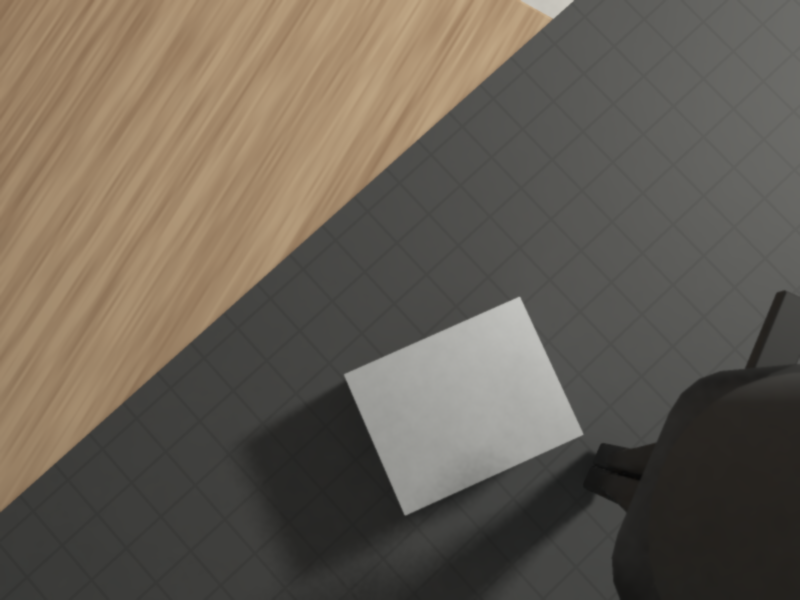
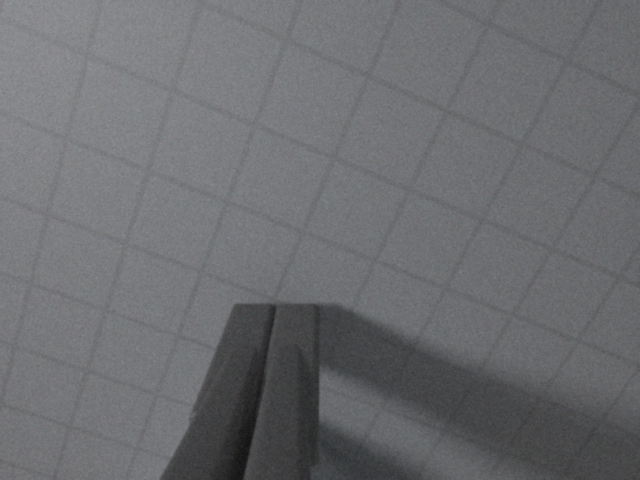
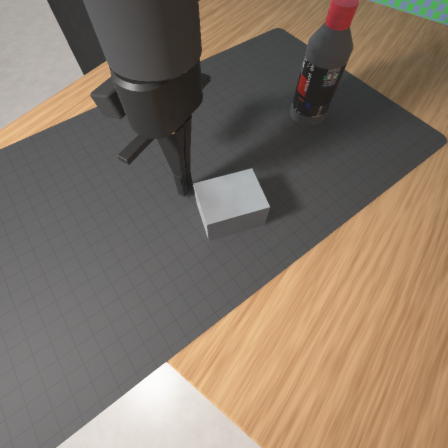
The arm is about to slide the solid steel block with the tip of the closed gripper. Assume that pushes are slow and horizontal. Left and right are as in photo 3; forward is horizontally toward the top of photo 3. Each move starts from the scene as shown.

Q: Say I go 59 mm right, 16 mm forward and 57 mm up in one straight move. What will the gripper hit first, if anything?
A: Nothing

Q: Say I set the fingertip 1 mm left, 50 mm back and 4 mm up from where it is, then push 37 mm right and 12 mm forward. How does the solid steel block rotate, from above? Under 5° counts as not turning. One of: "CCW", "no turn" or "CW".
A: no turn

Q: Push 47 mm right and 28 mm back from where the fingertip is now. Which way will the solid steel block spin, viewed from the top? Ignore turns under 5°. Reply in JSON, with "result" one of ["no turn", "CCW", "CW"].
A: {"result": "CCW"}

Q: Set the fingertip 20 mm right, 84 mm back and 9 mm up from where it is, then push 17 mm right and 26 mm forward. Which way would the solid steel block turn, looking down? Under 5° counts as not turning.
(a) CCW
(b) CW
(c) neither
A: c

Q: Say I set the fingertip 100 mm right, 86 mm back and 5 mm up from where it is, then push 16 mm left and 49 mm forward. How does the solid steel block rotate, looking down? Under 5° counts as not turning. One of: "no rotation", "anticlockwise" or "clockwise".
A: anticlockwise

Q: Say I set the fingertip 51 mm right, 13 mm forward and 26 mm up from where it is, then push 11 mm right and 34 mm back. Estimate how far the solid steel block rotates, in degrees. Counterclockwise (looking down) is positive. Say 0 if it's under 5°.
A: -14

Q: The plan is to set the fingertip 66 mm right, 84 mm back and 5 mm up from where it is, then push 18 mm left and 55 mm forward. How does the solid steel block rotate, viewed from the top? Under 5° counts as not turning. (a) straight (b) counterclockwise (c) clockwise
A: c

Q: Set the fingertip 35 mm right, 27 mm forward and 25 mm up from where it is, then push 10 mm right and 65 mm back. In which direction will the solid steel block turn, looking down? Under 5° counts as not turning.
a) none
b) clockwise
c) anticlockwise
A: c

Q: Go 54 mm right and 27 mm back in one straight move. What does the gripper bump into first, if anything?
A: The solid steel block

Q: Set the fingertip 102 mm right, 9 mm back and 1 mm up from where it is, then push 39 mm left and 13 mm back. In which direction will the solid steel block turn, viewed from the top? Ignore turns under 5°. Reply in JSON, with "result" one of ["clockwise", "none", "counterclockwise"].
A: {"result": "counterclockwise"}

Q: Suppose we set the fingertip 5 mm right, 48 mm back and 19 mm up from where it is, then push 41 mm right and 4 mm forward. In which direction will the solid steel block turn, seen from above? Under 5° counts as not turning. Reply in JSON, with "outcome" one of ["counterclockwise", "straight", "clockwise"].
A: {"outcome": "counterclockwise"}

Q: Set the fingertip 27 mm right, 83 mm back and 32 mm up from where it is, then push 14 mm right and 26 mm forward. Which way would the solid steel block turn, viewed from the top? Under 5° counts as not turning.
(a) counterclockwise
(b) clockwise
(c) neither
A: b

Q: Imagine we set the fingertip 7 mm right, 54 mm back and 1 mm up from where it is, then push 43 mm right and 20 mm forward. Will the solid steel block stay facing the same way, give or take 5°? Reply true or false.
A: true
